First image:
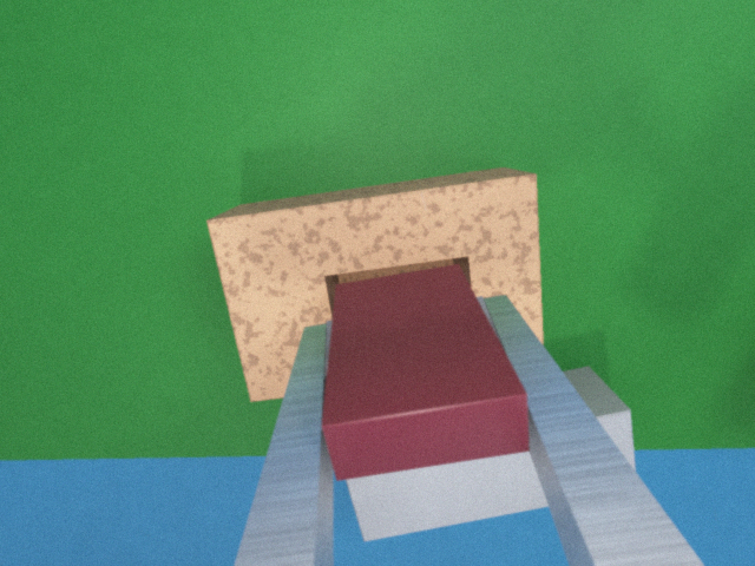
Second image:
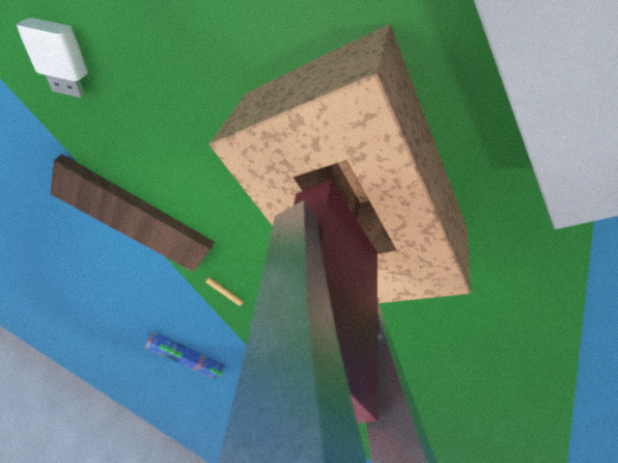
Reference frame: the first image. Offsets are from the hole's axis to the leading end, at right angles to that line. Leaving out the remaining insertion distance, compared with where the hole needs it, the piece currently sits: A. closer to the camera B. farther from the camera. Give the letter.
A
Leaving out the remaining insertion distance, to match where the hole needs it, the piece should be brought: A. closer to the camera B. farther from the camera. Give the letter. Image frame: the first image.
B
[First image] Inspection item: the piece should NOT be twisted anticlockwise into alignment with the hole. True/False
True
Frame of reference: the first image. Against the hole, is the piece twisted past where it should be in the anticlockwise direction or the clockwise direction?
anticlockwise
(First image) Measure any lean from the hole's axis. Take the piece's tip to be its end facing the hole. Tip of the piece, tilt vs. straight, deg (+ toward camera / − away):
8°
